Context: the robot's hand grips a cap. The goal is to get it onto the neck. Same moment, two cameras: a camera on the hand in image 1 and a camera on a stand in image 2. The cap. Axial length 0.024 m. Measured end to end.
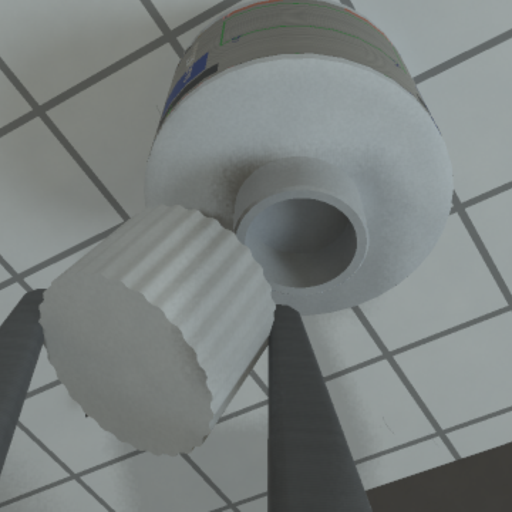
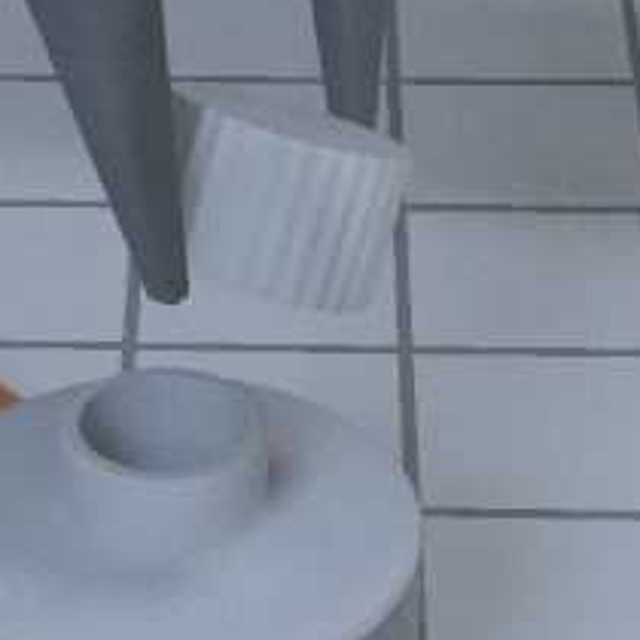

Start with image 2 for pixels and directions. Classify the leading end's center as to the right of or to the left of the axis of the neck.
Right
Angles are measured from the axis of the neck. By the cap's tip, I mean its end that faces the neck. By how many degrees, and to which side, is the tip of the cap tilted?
16.4° to the left
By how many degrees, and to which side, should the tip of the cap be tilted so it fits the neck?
16.4° to the right
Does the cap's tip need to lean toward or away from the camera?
It needs to lean away from the camera.
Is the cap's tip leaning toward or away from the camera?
It's leaning toward the camera.
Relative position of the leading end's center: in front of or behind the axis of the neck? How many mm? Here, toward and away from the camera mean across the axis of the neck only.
Behind, 20 mm
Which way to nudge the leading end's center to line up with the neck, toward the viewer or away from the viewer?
Toward
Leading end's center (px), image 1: [192, 286]
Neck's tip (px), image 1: [300, 244]
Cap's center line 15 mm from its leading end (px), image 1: [150, 332]
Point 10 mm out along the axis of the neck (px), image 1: [303, 274]
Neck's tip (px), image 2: [163, 422]
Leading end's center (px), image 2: [246, 271]
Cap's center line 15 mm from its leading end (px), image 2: [274, 178]
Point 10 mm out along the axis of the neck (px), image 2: [163, 367]
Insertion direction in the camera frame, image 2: [0.03, 0.85, 0.53]
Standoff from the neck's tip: 14 mm
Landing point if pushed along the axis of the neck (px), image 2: [246, 350]
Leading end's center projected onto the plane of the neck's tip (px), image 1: [198, 242]
